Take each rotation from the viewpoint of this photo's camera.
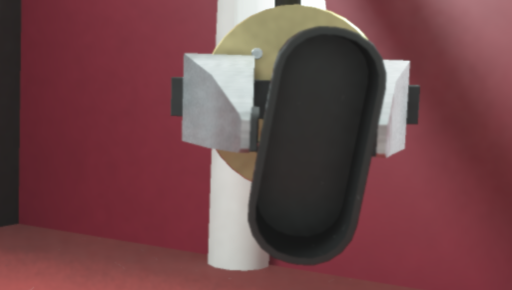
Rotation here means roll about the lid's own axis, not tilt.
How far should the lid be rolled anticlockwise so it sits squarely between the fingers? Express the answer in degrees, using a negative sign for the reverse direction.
9
